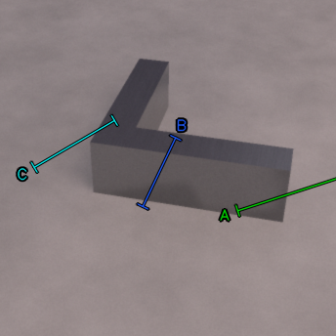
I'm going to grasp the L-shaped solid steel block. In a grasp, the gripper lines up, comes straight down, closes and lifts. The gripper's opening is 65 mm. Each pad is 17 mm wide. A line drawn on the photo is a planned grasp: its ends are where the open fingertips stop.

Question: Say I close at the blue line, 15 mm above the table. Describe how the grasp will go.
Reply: It's held firmly, and lifts cleanly.
